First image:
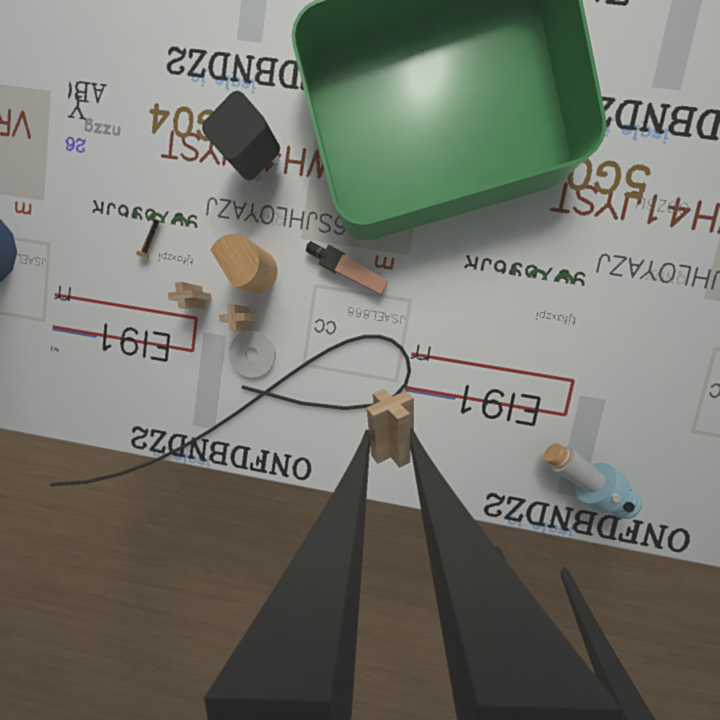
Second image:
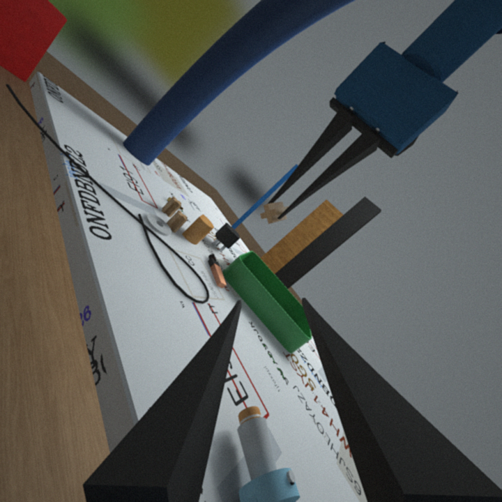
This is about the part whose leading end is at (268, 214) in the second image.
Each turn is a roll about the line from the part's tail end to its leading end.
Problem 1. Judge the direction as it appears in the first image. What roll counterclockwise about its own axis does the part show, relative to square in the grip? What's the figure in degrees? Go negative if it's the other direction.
30
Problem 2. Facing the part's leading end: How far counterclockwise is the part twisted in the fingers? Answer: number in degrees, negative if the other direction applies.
-30
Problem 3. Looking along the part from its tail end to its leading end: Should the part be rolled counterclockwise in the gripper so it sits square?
No
